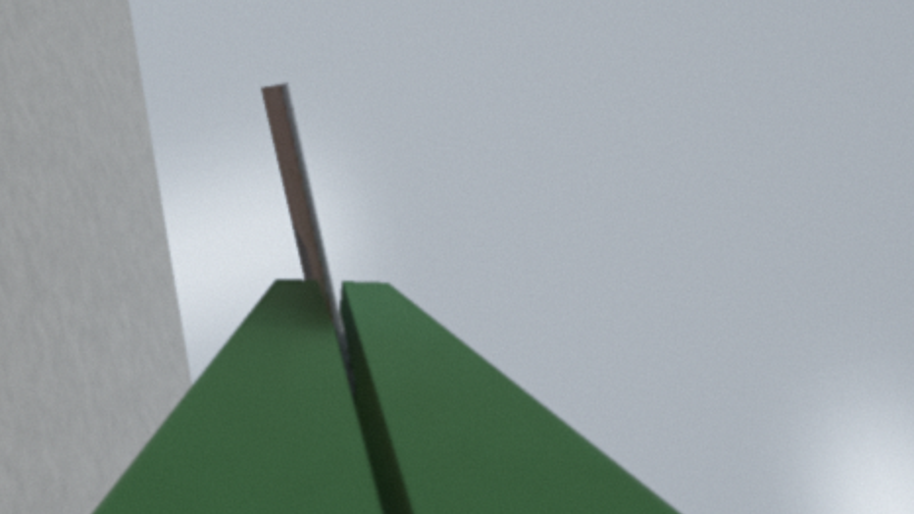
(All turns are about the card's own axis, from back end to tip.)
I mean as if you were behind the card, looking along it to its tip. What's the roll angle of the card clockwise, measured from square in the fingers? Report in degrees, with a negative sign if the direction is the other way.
-15.4
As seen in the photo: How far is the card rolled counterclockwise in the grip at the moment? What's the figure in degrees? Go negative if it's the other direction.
+15.4
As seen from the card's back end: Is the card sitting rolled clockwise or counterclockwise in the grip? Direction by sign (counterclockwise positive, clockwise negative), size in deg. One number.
+15.4
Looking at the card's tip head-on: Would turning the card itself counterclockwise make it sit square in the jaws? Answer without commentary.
yes
